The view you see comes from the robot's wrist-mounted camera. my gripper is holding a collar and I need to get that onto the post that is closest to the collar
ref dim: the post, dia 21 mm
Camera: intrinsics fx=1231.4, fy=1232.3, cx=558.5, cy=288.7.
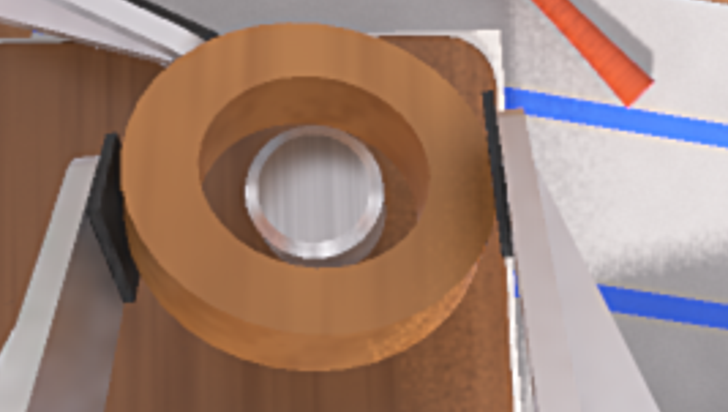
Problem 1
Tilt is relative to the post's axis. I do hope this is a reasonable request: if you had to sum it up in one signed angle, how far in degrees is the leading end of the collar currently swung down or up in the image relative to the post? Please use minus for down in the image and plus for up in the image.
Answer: -21°
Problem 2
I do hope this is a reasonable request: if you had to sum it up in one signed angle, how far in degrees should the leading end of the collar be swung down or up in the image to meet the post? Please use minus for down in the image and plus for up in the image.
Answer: +21°
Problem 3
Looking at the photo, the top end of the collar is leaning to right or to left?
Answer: right
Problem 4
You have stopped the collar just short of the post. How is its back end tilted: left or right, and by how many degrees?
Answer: Right, 9°
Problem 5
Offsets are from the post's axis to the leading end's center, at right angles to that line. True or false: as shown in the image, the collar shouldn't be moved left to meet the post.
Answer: False
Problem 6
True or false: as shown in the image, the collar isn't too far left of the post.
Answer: True
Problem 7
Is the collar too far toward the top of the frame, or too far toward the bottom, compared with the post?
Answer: Too far toward the bottom
